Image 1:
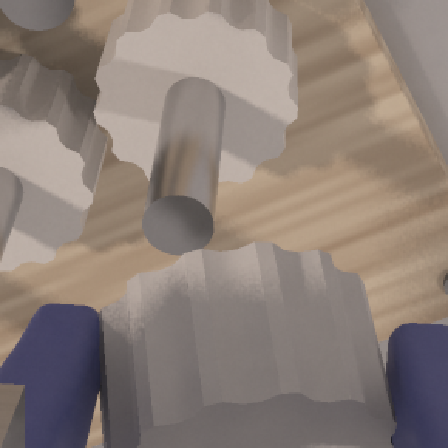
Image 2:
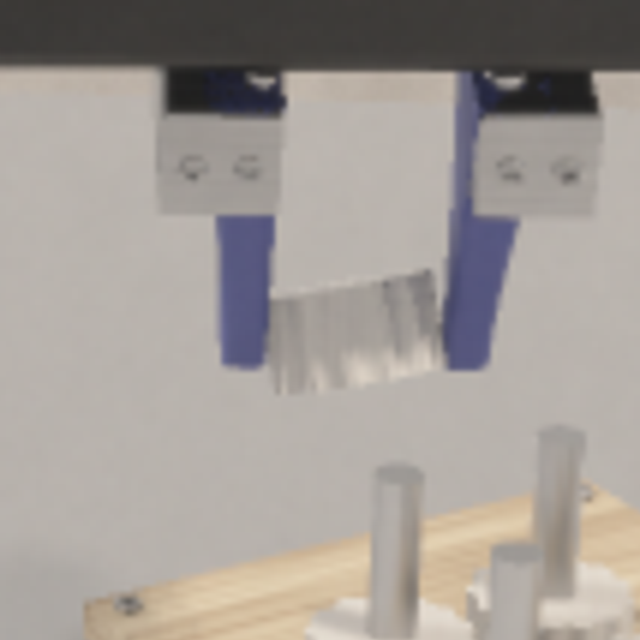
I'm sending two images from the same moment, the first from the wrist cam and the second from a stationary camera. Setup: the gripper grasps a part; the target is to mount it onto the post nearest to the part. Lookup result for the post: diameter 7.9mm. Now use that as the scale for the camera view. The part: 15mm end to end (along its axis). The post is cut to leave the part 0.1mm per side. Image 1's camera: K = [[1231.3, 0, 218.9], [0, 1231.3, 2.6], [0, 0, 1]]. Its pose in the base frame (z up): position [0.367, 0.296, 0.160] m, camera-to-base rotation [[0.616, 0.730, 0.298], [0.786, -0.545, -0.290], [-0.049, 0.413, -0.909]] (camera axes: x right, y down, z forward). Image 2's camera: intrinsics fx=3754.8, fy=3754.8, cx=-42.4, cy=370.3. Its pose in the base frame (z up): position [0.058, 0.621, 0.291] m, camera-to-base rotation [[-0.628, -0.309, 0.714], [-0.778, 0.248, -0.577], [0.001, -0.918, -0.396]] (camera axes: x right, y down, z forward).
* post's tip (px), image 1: [178, 225]
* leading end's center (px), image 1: [232, 321]
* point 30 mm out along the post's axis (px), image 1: [150, 424]
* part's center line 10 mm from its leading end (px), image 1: [247, 418]
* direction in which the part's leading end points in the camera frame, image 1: [-0.13, -0.70, 0.70]
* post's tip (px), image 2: [399, 474]
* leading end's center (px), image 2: [361, 378]
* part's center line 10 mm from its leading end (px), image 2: [350, 313]
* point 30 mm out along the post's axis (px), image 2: [409, 293]
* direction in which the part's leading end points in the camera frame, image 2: [0.18, 0.98, 0.05]
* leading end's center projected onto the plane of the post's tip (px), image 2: [357, 476]
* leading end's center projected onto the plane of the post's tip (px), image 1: [238, 224]

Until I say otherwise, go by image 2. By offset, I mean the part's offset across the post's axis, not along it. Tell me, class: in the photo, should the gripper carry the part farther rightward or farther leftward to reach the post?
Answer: It should carry it farther rightward.

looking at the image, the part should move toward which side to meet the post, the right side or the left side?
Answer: the right side

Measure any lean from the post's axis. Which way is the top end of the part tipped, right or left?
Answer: It's tipped left.

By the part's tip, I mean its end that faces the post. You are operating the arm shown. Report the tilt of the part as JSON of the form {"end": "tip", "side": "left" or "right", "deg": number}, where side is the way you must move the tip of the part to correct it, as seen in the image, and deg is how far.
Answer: {"end": "tip", "side": "left", "deg": 13}

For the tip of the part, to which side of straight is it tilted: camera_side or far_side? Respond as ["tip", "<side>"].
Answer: ["tip", "camera_side"]

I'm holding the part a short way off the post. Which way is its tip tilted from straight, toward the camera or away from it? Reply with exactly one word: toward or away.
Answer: toward

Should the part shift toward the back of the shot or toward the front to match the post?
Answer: Toward the back

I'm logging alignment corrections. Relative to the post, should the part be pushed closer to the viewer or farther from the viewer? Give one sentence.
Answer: It should be pushed farther from the viewer.
